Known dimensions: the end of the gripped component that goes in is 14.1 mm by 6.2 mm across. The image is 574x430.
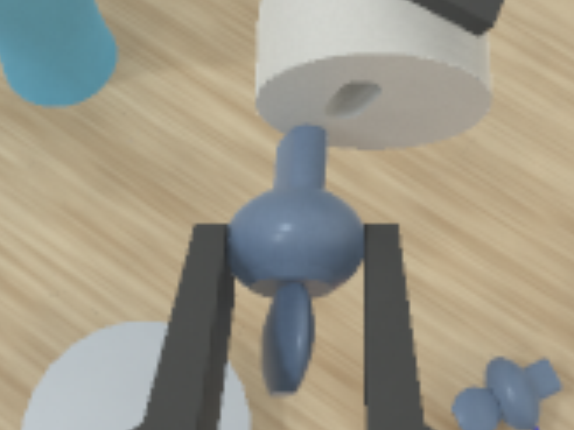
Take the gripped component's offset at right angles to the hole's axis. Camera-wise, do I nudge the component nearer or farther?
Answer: nearer
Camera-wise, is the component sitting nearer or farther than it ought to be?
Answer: farther
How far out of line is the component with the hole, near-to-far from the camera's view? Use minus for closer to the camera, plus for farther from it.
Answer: +15 mm
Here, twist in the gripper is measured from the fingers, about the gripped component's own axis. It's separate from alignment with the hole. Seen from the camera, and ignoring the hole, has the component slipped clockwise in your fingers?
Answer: Yes
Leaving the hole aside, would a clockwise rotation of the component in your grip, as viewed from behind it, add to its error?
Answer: Yes
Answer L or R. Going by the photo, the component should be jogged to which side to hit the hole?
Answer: R
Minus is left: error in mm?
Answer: -8 mm
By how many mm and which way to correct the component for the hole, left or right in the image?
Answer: 8 mm right
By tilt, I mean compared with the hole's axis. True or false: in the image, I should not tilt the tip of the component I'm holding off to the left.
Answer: False
